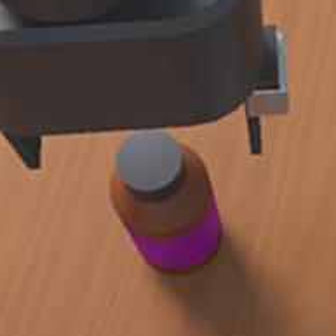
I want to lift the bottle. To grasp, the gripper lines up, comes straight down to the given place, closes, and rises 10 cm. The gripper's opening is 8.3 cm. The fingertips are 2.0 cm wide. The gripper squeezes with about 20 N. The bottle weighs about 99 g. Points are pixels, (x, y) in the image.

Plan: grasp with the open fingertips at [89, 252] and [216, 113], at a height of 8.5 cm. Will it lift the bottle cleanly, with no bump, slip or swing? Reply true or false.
true
